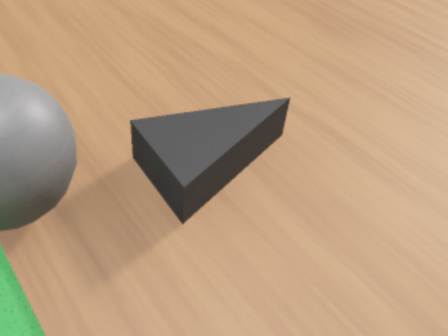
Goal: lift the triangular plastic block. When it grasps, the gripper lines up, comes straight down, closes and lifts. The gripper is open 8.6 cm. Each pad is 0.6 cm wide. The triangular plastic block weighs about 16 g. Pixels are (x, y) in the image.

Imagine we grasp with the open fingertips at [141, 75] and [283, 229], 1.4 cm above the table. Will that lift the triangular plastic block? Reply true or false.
true
